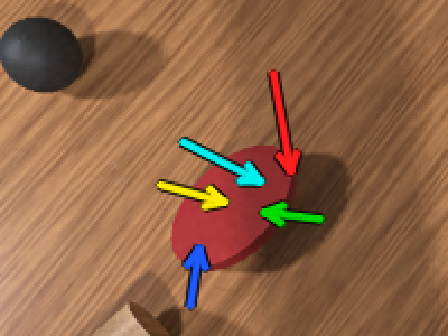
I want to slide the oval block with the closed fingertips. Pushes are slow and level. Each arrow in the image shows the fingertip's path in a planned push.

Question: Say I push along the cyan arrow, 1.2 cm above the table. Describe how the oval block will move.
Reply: It slides, and turns clockwise by about 40° (seen from above).
